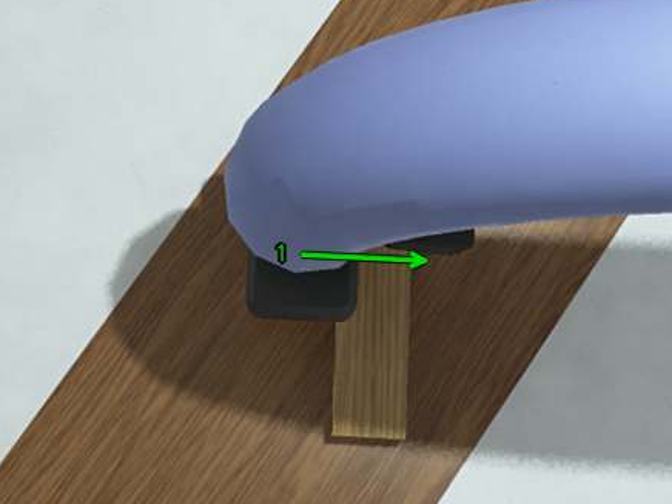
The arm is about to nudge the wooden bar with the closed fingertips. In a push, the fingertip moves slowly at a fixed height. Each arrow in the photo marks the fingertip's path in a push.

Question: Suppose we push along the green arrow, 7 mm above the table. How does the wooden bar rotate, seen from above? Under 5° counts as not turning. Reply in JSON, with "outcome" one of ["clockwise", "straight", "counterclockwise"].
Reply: {"outcome": "clockwise"}
